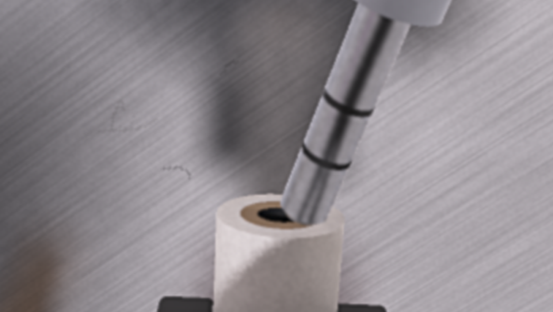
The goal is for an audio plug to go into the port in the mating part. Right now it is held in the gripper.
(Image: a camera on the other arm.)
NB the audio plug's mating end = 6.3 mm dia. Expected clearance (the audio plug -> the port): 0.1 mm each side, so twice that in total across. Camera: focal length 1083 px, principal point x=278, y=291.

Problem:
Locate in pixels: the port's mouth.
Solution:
x=280, y=215
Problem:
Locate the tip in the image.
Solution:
x=301, y=215
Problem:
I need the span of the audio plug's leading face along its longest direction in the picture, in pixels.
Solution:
35
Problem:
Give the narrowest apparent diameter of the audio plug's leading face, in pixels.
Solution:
17
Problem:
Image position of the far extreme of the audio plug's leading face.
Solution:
x=302, y=206
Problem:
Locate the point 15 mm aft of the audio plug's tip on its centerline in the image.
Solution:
x=343, y=114
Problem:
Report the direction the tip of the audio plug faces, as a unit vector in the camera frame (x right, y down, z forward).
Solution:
[-0.32, 0.77, 0.55]
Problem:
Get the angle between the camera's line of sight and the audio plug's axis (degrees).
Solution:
61
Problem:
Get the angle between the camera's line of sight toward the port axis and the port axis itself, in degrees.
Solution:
70
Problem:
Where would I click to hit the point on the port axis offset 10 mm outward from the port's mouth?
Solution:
x=284, y=144
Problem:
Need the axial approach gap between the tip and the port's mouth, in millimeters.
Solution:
4.0
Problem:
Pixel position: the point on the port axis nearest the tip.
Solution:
x=282, y=187
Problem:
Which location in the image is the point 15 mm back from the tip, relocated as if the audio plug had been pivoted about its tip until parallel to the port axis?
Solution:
x=309, y=99
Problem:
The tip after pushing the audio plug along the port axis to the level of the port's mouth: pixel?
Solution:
x=299, y=244
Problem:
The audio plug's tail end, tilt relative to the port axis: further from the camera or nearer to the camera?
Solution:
nearer
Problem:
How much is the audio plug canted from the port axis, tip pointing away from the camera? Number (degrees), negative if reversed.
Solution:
11
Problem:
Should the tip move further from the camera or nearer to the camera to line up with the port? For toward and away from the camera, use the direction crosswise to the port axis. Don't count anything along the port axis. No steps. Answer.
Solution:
further
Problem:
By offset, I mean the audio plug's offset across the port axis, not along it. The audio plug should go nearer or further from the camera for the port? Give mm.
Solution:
Further, 10.9 mm.
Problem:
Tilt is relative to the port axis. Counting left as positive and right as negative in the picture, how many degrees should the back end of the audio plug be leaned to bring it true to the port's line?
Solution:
16°
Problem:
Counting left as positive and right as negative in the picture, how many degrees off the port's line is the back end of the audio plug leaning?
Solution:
-16°
